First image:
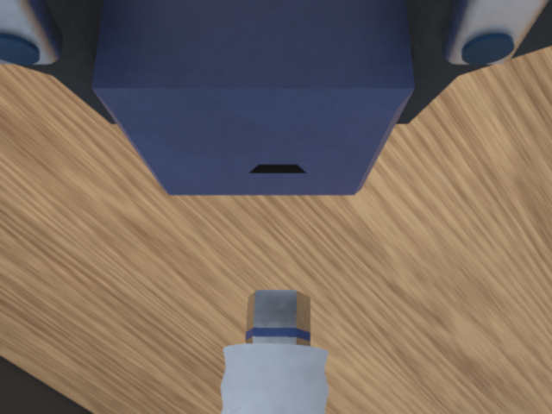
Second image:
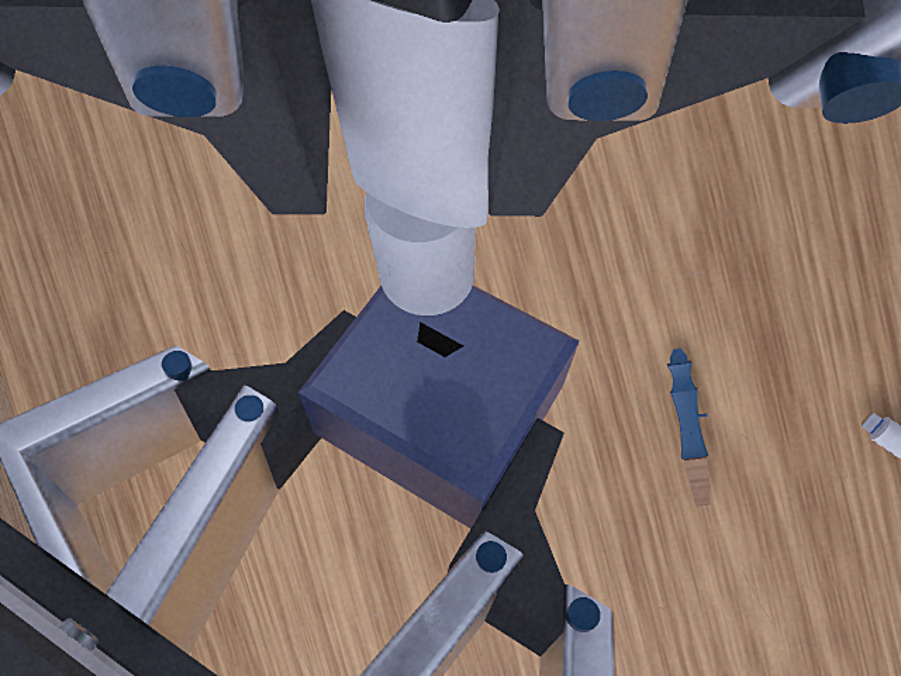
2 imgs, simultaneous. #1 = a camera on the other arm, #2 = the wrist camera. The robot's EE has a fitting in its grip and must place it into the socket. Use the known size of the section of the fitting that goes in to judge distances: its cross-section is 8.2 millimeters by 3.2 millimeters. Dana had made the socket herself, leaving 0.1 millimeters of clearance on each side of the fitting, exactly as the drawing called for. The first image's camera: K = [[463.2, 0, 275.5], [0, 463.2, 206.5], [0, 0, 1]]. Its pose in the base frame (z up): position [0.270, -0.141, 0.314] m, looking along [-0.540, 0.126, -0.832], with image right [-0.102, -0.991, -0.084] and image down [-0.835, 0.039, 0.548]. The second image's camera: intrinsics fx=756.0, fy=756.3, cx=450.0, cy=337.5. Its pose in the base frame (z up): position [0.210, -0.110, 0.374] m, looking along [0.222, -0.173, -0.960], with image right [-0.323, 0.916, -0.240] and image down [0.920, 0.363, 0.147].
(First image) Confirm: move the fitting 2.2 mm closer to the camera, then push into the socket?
No. That move goes the wrong way. Swing the fitting's back end 7° farther from the camera, pivoting on its leading end. Turn it 7° clockwise, as seen from its back end. Move the fitting 2.2 mm farther from the camera. Then guide it straight in.
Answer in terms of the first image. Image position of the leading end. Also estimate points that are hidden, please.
[277, 293]
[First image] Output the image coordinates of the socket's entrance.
[277, 168]
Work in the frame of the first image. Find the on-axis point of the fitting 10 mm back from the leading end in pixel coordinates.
[274, 376]
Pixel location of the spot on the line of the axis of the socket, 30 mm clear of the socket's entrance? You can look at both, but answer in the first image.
[278, 394]
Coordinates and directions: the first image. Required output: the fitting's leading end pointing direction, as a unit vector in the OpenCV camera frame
[0.03, -0.91, 0.41]
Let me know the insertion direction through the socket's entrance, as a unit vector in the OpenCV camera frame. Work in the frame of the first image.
[0.00, -0.96, 0.30]
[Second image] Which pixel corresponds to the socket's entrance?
[436, 341]
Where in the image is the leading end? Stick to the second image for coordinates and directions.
[429, 294]
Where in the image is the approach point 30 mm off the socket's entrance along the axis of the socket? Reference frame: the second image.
[437, 232]
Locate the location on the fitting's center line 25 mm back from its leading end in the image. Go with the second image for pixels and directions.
[419, 201]
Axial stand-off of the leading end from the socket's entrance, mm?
17.8 mm
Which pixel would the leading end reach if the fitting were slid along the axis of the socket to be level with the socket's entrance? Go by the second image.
[429, 352]
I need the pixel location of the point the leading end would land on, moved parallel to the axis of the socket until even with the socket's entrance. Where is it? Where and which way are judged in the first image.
[277, 162]
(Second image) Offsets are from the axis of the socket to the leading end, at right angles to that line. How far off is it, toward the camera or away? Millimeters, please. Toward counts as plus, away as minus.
+1.9 mm
